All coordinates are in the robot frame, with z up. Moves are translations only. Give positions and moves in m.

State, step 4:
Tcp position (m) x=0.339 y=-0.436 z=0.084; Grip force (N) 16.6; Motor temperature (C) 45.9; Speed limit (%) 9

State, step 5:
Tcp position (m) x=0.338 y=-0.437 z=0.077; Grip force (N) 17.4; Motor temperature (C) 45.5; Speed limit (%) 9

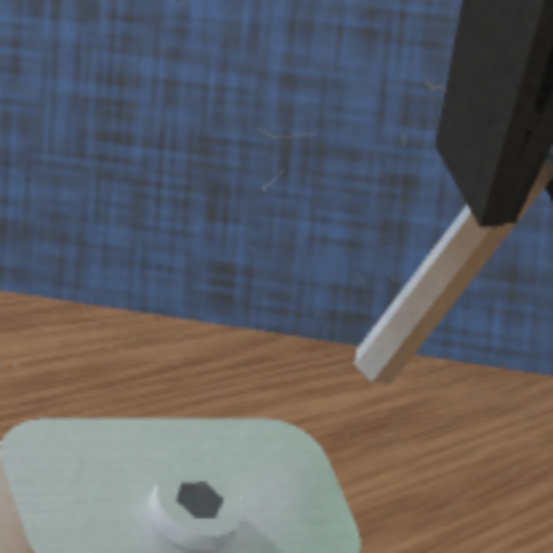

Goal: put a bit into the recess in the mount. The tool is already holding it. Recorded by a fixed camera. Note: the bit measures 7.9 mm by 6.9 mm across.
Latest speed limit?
9%

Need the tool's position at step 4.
x=0.339 y=-0.436 z=0.084

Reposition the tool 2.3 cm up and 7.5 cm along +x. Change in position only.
x=0.075 y=0.000 z=0.023
